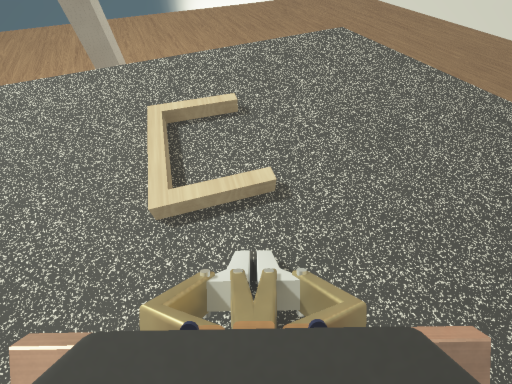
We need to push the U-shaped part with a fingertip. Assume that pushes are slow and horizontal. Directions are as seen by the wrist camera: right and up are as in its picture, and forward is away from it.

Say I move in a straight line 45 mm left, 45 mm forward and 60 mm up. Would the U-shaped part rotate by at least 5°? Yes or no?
No
